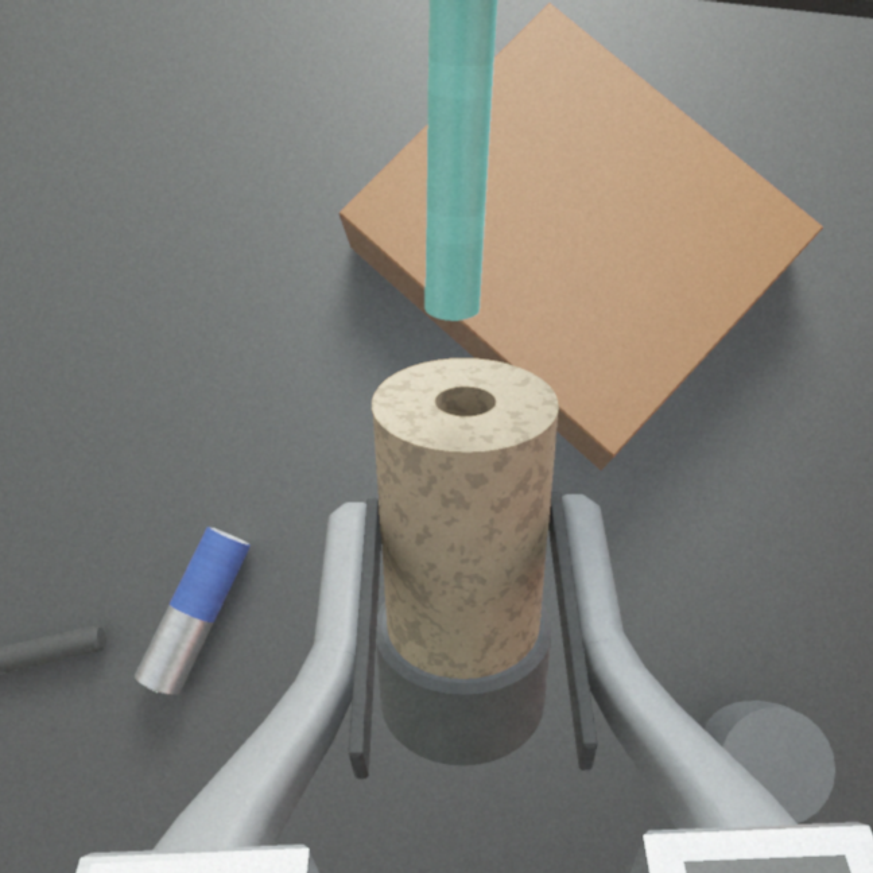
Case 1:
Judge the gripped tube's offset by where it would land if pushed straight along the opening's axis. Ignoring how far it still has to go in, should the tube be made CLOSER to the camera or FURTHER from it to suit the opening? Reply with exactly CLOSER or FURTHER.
FURTHER
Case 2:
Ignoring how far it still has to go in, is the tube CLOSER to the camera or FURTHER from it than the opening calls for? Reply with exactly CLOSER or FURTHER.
CLOSER
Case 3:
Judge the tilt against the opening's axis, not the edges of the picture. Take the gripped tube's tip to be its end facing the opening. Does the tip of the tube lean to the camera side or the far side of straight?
It leans to the far side, by 2°.
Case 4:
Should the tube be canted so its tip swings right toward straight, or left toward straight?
Right
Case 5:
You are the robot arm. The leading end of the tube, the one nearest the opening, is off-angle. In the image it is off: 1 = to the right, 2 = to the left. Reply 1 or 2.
2
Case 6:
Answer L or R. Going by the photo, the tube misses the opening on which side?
L
